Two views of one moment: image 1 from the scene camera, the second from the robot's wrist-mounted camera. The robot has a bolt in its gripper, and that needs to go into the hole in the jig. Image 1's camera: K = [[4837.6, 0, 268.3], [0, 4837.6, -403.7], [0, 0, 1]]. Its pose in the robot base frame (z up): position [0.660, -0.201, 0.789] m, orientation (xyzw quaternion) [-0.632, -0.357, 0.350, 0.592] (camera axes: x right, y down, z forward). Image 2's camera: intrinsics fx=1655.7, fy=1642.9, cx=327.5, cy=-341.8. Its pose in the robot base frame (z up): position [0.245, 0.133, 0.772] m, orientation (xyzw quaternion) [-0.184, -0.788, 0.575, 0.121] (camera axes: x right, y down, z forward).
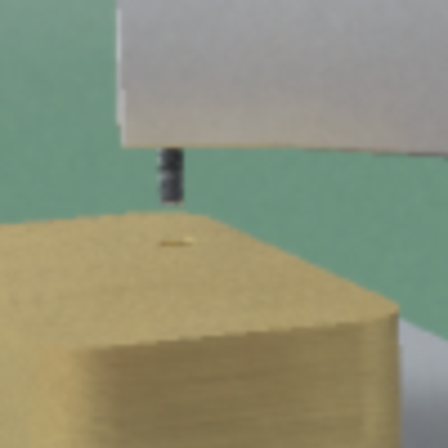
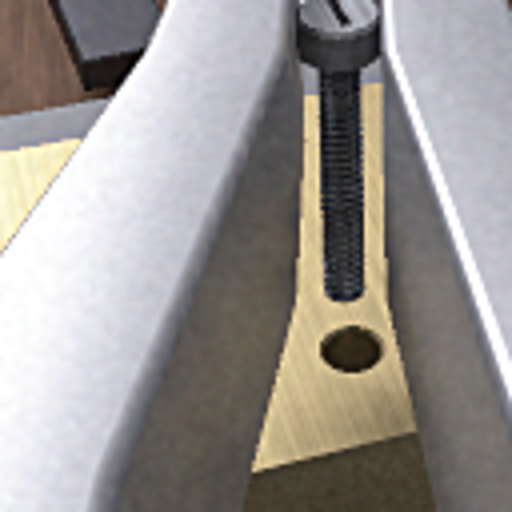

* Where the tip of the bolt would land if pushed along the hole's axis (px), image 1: (172, 244)
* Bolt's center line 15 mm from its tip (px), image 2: (340, 102)
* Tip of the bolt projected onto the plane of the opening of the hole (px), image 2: (345, 342)
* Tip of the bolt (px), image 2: (344, 290)
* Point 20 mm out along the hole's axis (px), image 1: (174, 60)
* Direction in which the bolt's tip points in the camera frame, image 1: [0.02, 1.00, 0.05]
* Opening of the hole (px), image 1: (178, 243)
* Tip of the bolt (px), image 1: (171, 204)
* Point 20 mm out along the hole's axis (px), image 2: (347, 99)
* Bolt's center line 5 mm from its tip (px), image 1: (171, 158)
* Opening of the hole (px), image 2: (352, 349)
